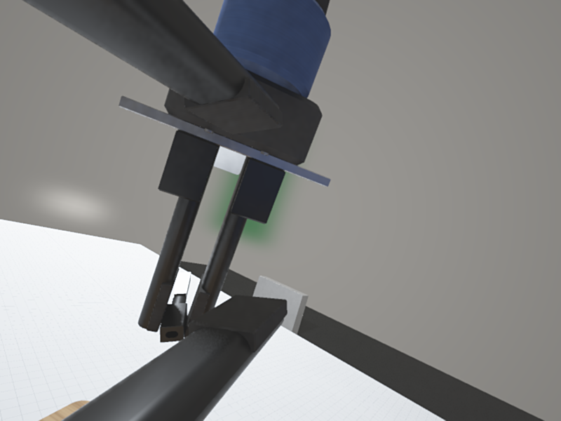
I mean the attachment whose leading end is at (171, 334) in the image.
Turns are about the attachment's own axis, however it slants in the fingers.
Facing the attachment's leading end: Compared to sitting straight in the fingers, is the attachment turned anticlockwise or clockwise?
anticlockwise
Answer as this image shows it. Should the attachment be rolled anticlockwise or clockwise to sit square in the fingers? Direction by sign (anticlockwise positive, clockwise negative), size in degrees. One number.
-17
